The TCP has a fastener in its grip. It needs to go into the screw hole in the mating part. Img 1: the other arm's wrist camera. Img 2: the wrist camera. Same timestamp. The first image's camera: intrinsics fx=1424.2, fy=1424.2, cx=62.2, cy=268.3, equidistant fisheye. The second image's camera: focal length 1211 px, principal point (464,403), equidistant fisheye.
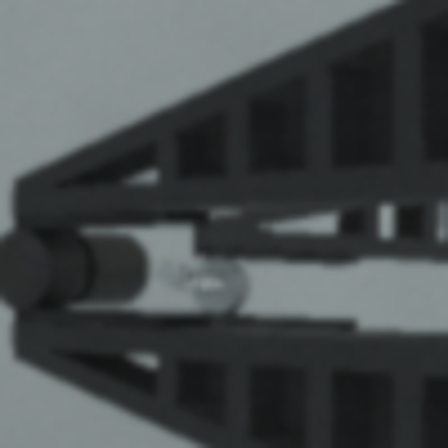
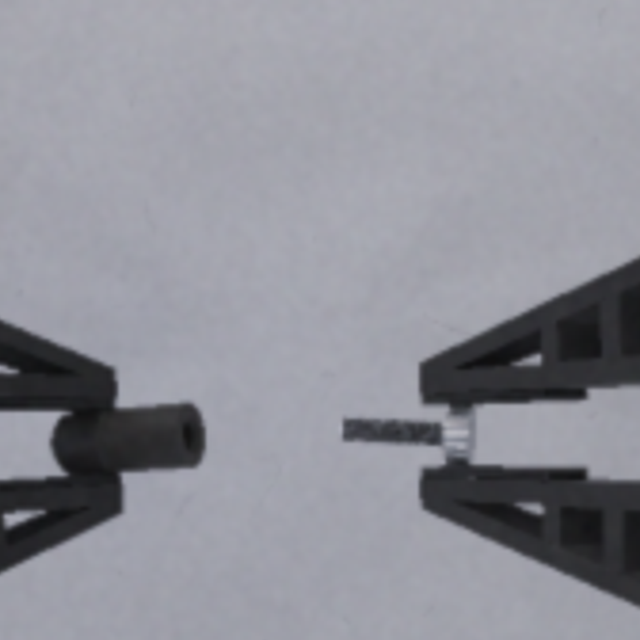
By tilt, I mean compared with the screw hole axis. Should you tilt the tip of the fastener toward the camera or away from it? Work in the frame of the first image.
away
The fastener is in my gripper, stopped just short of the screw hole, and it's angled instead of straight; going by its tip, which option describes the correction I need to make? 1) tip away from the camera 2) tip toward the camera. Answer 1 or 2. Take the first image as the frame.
1
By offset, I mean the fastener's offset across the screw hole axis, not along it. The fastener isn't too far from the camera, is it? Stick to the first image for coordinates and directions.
Yes, it is.
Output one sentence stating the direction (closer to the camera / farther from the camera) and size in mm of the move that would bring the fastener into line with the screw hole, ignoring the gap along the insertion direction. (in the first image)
Move it 7.1 mm closer to the camera.
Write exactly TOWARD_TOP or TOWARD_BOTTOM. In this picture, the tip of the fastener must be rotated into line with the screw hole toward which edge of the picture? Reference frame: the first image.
TOWARD_BOTTOM
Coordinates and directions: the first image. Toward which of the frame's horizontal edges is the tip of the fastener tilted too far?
Toward the top edge
